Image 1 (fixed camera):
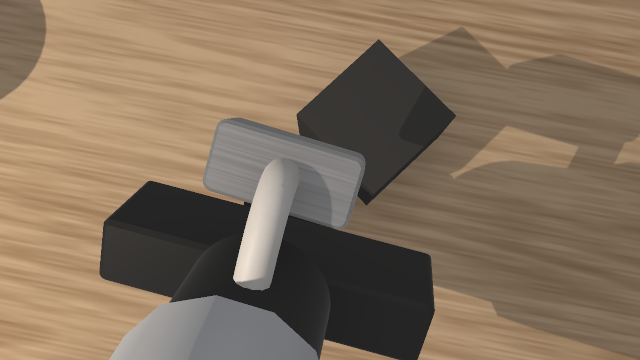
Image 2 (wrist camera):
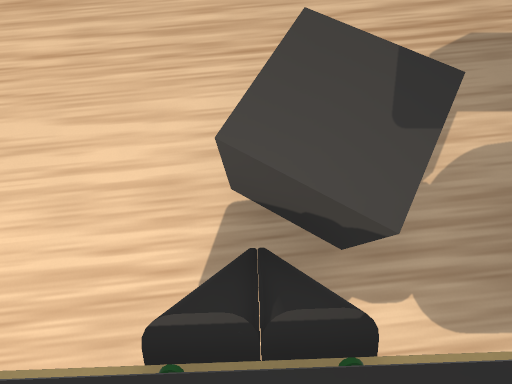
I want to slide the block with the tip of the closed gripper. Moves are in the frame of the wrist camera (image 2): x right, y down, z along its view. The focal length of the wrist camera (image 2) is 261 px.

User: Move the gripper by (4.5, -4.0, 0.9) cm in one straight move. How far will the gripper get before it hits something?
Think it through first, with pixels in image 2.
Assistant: Path of the gripper's tip: (257, 266) to (357, 172)
Height above the table: 1.3 cm to 1.6 cm
After 2.1 cm, a finger hits the block at (301, 214).
Answer: About 2.1 cm
